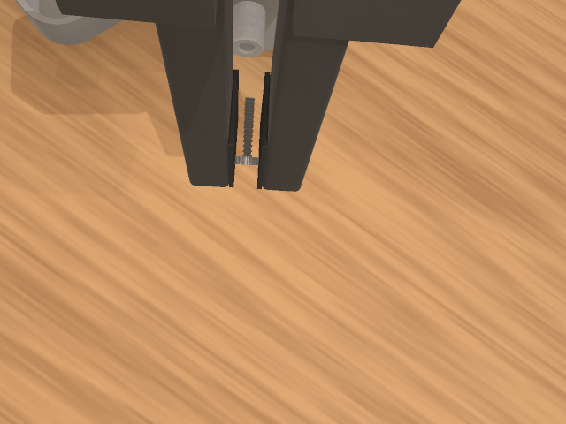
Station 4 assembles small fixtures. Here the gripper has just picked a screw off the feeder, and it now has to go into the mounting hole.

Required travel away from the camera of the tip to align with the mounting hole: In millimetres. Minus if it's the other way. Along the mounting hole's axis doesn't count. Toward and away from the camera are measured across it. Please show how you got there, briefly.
Tip at [249, 98], mounting hole at [246, 48]
Gap along the axis ≈ 18.7 mm
Pushed straight in, it lands at [253, 39]
Its miss has a component of 10.3 px nearer to the camera
Scale that way ≈ 1.91 px/mm
Offset = 10.3 / 1.91 = 5.4 mm
Answer: +5.4

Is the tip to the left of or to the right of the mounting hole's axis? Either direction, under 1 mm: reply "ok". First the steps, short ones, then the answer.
Tip at [249, 98], mounting hole at [246, 48]
Gap along the axis ≈ 18.7 mm
Pushed straight in, it lands at [253, 39]
Its miss has a component of 6.0 px to the right
Scale that way ≈ 3.38 px/mm
Offset = 6.0 / 3.38 = 1.8 mm
Answer: right

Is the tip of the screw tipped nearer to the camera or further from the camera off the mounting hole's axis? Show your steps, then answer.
If it were straight, the screw would be seen about 64° from end-on
It's seen about 81° from end-on
Its tail end leans 81 - 64 = 17° further from the camera, so its tip points nearer to the camera
Answer: nearer

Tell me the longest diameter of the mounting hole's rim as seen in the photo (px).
15 px

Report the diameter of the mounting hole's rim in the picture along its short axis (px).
8 px

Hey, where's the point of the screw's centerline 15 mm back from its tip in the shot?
[247, 151]

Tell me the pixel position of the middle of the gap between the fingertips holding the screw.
[247, 154]

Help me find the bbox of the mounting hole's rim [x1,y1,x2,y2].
[239, 44, 254, 52]

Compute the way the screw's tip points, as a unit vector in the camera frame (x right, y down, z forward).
[0.05, -0.99, -0.10]

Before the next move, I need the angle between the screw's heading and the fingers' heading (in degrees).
117°

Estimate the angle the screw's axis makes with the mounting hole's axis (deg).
17°
